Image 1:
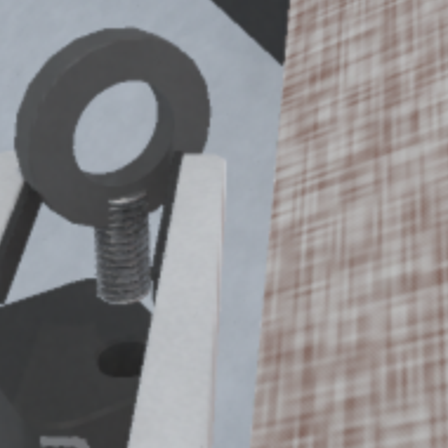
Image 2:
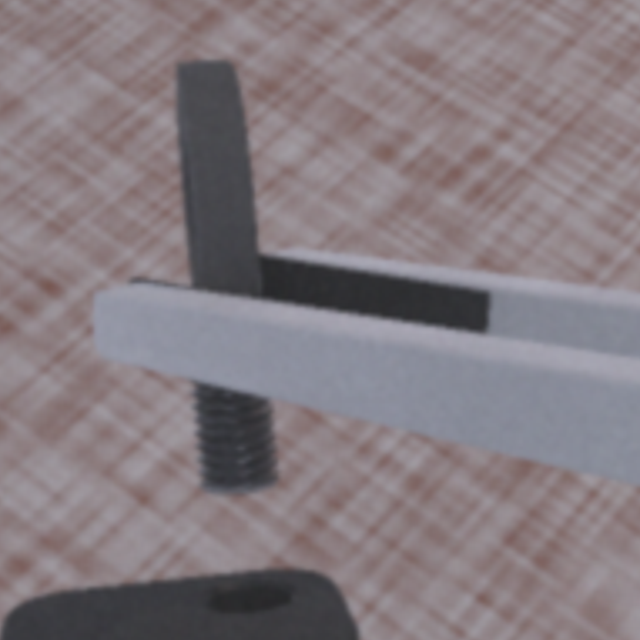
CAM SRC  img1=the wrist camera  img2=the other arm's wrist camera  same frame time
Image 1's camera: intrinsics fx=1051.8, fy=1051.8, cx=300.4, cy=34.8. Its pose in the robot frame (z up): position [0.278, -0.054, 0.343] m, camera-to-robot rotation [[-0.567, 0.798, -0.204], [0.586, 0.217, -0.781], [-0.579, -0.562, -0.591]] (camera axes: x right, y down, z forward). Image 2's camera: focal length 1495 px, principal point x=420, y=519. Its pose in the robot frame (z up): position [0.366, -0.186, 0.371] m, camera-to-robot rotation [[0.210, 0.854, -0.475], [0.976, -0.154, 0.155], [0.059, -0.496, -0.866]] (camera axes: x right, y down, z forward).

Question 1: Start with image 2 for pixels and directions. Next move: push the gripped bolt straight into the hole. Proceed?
Yes. It's lined up and straight, so slide it straight in.
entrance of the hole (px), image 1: x=127, y=356
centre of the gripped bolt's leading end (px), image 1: x=124, y=290
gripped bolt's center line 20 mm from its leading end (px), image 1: x=118, y=164
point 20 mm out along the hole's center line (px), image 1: x=121, y=236
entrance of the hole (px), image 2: x=248, y=596
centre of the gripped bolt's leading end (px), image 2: x=239, y=485
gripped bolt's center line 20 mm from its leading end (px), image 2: x=222, y=276
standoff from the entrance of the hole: 0.011 m
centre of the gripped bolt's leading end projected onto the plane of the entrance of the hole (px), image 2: x=248, y=596
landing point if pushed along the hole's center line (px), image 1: x=127, y=356
